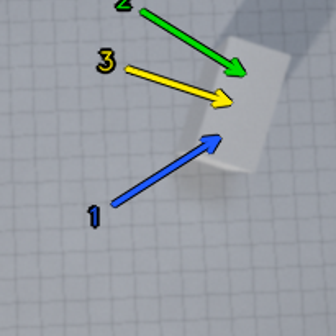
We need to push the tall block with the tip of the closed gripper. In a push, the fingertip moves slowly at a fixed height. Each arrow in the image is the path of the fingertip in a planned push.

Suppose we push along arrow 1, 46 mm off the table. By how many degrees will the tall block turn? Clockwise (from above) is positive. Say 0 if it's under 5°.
-17
